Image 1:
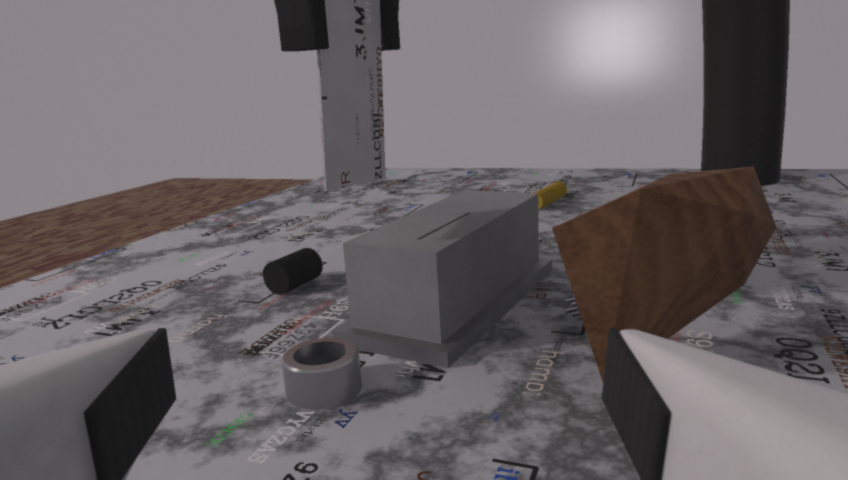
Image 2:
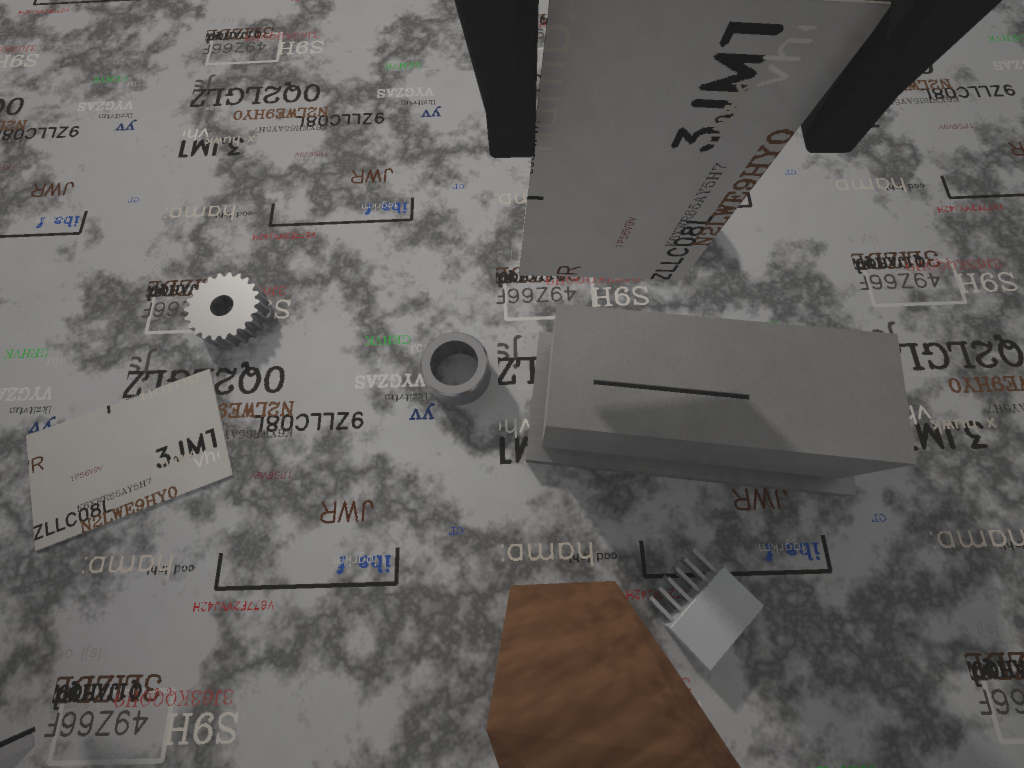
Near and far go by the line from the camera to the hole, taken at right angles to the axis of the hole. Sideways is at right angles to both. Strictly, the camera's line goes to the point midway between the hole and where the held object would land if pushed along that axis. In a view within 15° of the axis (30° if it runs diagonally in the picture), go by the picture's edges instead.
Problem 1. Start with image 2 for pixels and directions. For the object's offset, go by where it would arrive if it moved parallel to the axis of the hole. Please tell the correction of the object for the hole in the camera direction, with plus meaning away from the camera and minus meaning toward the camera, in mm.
-13.2 mm
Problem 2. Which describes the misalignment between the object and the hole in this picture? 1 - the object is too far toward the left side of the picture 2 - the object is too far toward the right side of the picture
1
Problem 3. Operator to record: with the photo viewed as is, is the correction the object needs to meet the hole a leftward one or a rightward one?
Rightward
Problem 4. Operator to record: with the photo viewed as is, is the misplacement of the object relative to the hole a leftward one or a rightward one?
Leftward
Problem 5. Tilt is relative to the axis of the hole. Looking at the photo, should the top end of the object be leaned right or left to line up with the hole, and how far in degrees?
Left, 3.8°
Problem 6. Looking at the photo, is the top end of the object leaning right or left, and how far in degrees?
Right, 3.8°
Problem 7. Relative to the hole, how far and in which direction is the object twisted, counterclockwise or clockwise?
It's twisted 6.1° counterclockwise.
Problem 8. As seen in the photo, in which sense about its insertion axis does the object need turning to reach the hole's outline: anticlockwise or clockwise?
clockwise
